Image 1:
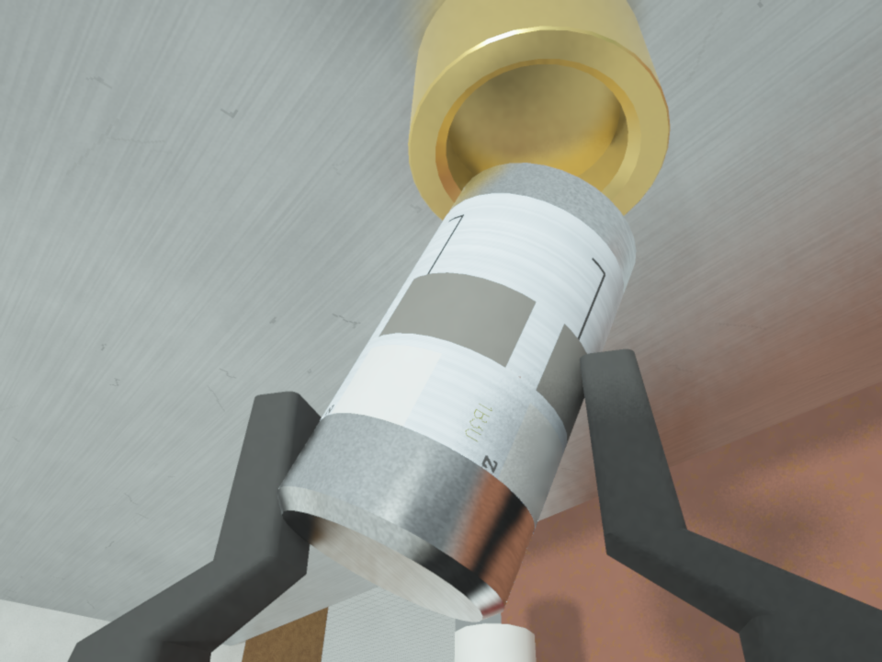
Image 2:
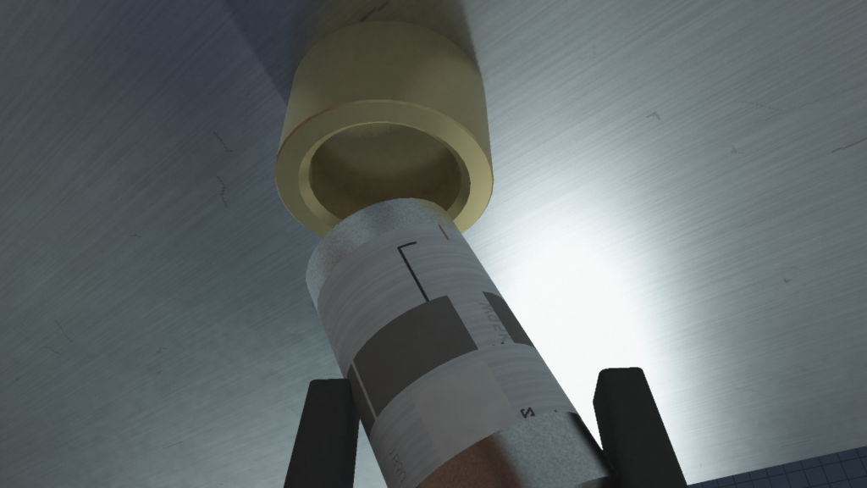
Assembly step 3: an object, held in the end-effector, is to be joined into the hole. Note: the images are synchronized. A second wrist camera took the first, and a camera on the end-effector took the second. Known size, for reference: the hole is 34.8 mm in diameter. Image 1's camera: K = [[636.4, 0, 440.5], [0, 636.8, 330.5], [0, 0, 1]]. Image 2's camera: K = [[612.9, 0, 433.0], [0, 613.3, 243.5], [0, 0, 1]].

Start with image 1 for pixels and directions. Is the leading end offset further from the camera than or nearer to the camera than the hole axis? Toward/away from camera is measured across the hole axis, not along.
Further
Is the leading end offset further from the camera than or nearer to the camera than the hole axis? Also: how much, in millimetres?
Further, 1.7 mm
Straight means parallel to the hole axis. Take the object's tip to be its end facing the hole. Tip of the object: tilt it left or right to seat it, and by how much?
Left by 24°
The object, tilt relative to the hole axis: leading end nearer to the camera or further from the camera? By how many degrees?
Nearer, 1°
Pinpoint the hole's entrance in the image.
[536, 156]
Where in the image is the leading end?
[545, 231]
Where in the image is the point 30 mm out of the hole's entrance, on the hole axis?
[548, 267]
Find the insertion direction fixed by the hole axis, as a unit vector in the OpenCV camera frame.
[0.03, -0.77, 0.64]
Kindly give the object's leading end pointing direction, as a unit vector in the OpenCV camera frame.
[0.42, -0.76, 0.49]
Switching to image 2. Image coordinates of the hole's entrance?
[385, 188]
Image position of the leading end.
[379, 251]
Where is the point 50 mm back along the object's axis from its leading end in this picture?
[495, 474]
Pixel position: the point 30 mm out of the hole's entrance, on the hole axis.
[379, 299]
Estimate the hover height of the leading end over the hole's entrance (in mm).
19.5 mm
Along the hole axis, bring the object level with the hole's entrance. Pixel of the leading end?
[383, 183]
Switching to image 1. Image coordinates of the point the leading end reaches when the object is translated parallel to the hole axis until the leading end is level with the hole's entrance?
[538, 163]
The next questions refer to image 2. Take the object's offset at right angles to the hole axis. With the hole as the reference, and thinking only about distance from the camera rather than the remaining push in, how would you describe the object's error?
Closer to the camera than the target
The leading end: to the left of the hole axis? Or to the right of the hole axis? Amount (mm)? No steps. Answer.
Left, 0.4 mm
